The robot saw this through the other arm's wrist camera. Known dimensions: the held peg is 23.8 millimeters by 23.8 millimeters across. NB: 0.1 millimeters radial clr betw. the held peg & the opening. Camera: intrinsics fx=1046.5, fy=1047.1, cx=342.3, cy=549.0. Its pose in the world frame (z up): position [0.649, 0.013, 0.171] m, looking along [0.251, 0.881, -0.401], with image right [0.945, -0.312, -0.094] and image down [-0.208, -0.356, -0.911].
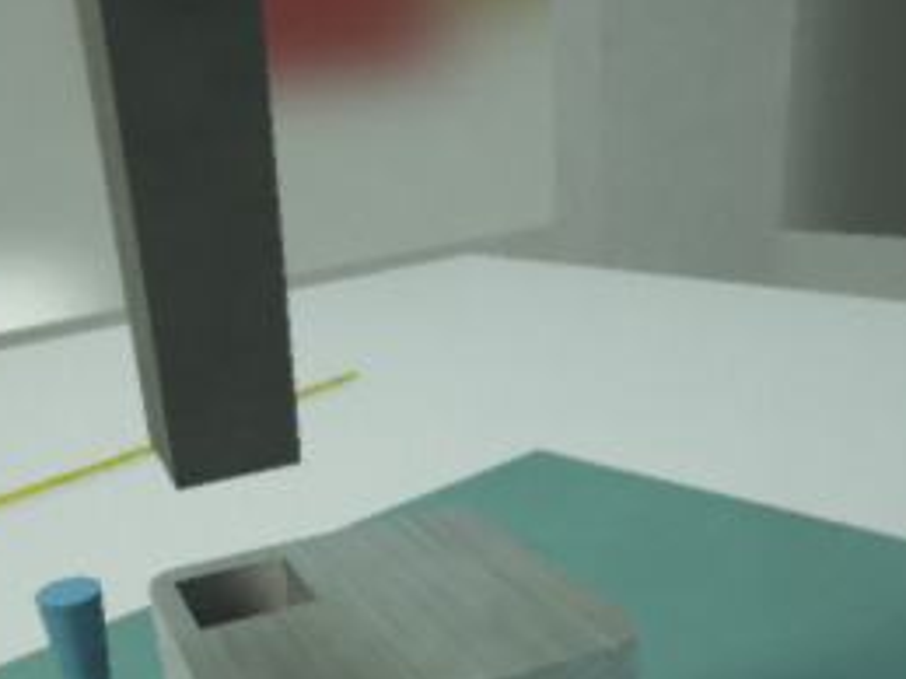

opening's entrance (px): (244, 590)
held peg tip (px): (223, 451)
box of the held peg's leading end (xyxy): [148, 416, 302, 491]
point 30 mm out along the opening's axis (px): (223, 448)
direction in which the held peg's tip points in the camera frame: [0.06, 0.85, 0.52]
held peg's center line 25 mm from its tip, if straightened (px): (203, 320)
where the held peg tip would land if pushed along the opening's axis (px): (243, 586)
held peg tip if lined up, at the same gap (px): (224, 454)
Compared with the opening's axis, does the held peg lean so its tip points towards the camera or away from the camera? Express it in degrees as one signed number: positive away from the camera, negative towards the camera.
8
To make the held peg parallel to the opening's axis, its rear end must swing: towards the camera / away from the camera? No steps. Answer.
away
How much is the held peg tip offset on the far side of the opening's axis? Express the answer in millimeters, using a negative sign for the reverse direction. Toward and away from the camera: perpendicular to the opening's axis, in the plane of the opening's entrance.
2
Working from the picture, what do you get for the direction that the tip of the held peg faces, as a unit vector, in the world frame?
[0.01, 0.14, -0.99]
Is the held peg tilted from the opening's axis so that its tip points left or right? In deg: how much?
1 degree left
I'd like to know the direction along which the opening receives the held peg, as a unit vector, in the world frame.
[0.00, 0.00, -1.00]
